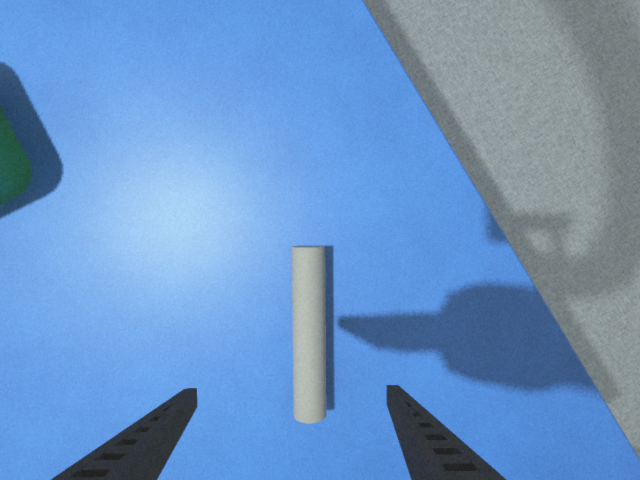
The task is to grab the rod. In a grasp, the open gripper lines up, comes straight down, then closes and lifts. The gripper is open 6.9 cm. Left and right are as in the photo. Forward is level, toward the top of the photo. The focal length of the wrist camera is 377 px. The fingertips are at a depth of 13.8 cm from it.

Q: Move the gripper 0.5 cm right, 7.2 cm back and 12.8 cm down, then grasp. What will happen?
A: It's held firmly, and lifts cleanly.

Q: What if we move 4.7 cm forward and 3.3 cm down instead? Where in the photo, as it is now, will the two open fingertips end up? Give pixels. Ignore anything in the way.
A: (219, 259) and (373, 257)
